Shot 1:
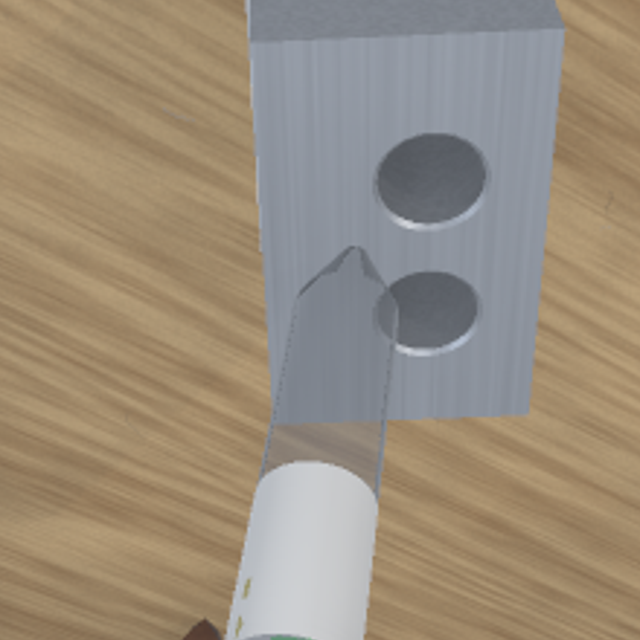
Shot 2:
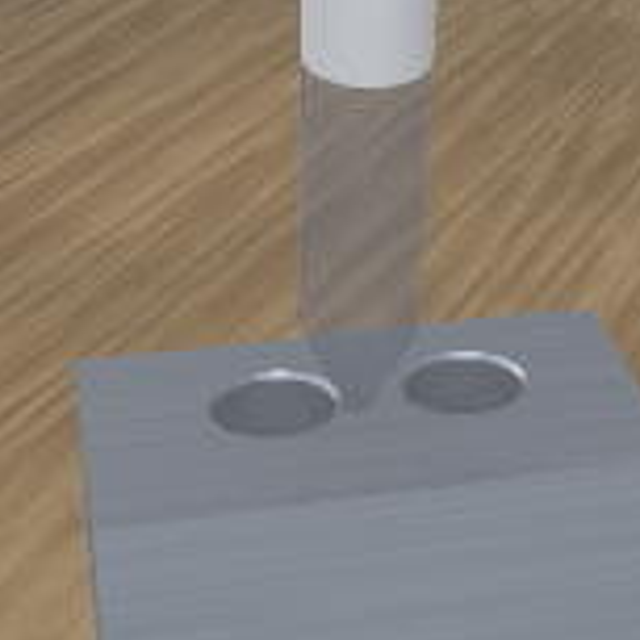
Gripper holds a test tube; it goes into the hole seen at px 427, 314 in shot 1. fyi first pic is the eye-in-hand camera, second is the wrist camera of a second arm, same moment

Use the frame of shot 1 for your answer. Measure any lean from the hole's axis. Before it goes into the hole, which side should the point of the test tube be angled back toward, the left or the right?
It should be angled back toward the left.
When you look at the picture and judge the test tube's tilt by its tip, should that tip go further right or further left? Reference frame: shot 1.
The tip should go further left.
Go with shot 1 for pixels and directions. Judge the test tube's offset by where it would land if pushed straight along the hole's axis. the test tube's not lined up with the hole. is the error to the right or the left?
to the left
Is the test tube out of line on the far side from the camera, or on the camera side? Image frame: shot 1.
On the camera side, 13.7 mm.
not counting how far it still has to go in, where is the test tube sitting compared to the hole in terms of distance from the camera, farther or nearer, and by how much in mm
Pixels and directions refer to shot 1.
nearer, 13.7 mm
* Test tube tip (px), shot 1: (355, 255)
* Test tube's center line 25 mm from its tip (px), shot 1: (331, 403)
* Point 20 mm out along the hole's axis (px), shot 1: (444, 426)
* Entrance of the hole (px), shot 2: (463, 381)
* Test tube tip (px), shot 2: (356, 402)
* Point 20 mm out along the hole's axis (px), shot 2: (464, 209)
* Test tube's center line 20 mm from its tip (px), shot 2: (362, 233)
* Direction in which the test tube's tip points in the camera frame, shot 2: [-0.10, 0.85, 0.52]
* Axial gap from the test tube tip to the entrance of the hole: 4.2 mm
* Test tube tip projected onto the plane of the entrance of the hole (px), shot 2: (357, 439)
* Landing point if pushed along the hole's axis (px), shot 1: (353, 234)
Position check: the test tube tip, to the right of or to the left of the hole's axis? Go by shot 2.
Left
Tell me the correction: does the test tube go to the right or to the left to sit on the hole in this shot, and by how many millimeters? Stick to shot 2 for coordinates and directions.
To the right, 10.8 millimeters
